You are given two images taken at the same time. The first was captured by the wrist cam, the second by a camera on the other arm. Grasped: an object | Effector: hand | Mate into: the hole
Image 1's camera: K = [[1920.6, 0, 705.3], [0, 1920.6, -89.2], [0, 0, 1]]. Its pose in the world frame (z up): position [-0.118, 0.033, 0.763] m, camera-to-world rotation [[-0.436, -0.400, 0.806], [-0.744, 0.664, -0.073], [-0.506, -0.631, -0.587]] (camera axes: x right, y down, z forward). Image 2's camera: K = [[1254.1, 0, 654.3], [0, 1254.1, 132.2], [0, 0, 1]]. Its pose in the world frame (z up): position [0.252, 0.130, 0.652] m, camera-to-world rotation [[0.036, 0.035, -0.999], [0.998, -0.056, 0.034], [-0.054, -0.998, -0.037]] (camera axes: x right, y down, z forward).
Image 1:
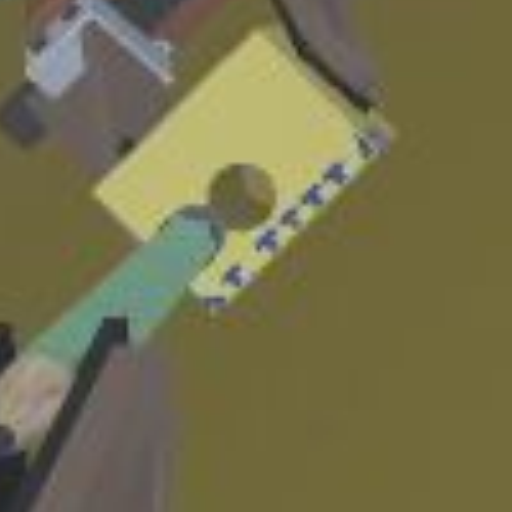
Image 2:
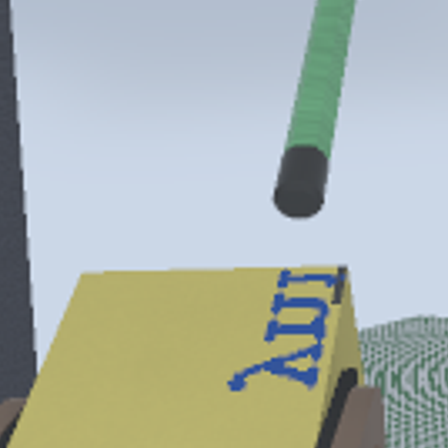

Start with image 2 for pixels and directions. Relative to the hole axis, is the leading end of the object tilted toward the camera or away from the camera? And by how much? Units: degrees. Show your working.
Leading end at (297, 204)
50 mm back along its center line: (330, 30)
If it were straight, that would be at (341, 20)
The difference has a component of 11.6 px away from the camera
At about 4.84 px/mm, that's 11.6 / 4.84 = 2.4 mm
Its rear end leans asin(2.4 / 50) = 3° that way, so its leading end points toward the camera
Answer: Toward, 3°
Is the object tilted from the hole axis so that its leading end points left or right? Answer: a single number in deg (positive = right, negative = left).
2
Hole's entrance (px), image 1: (241, 197)
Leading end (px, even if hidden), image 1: (197, 232)
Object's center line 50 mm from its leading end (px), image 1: (130, 302)
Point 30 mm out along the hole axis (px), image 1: (201, 226)
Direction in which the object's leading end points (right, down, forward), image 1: [-0.14, 0.04, 0.99]
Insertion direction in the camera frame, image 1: [-0.09, 0.04, 1.00]
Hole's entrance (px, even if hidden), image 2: (252, 353)
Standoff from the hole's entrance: 28.9 mm
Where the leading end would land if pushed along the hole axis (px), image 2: (262, 353)
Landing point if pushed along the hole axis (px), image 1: (236, 204)
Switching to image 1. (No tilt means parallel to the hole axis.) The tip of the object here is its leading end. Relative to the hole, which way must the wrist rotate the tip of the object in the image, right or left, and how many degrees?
Right, 3 degrees
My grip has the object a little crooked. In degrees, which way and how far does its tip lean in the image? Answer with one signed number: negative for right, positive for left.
3°
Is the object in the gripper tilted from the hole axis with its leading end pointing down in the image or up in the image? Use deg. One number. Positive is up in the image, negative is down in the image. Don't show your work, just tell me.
0
